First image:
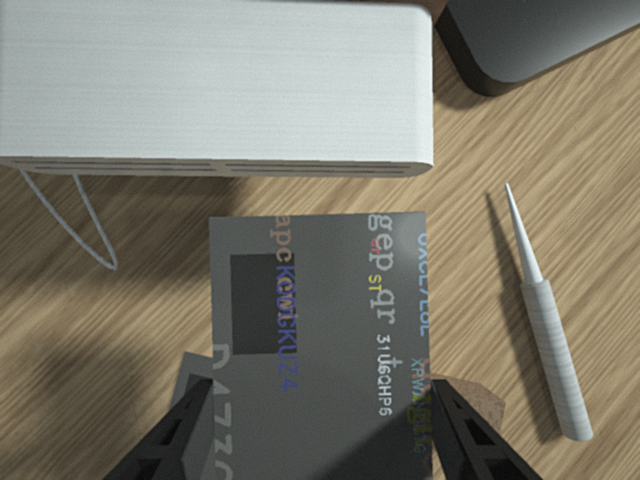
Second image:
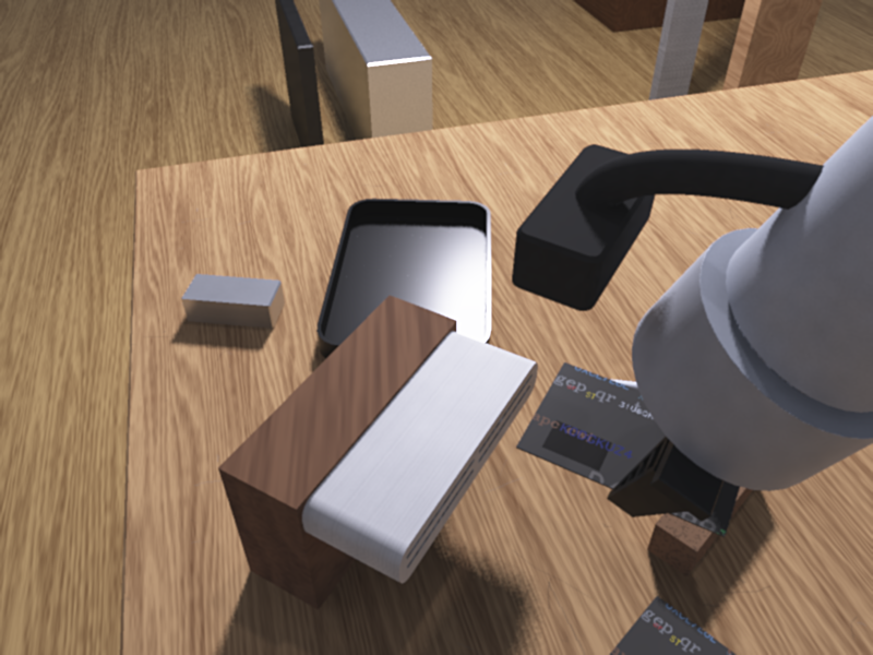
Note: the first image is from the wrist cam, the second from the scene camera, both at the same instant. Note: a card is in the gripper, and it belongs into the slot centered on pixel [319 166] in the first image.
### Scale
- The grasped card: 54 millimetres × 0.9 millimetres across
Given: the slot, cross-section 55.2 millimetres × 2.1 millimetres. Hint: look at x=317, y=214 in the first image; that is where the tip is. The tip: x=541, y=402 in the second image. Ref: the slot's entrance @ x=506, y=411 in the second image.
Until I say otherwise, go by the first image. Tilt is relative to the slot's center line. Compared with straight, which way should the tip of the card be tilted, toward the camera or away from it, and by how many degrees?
Away from the camera, 2.3°
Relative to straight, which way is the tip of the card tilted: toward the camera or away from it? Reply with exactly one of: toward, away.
toward
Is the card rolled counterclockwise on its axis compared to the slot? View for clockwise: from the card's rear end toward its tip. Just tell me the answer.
yes
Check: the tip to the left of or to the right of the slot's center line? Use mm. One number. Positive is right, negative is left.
-1
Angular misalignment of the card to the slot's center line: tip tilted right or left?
left
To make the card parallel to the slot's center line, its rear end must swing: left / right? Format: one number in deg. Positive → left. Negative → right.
1.6
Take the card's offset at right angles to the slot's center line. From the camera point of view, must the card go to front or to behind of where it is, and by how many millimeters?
To behind, 16 mm
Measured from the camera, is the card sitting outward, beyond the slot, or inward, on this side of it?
Inward
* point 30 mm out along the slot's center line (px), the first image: x=319, y=266
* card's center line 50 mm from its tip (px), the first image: x=322, y=414
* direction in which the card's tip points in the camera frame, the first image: [-0.03, -1.00, 0.00]
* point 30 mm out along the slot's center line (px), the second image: x=567, y=436
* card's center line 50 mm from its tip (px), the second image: x=652, y=447
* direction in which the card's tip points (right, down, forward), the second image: [-0.88, -0.34, 0.33]
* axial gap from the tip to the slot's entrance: 16 mm
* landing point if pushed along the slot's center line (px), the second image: x=507, y=389
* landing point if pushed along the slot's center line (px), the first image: x=317, y=150
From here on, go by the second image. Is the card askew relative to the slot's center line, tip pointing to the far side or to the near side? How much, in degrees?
near side, 2.8 degrees
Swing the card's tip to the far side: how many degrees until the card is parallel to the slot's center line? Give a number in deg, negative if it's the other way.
2.8
